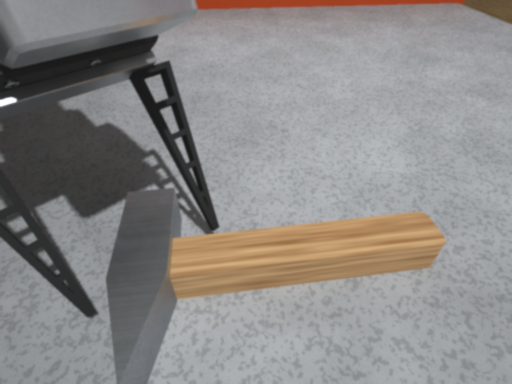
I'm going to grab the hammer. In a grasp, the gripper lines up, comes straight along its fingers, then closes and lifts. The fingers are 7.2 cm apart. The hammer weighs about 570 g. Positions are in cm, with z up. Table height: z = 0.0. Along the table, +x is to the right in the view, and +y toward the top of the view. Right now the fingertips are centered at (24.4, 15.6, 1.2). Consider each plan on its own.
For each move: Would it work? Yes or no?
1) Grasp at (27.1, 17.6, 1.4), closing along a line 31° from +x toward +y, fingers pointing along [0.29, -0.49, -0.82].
No
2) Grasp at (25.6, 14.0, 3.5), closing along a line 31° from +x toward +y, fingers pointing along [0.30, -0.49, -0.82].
No
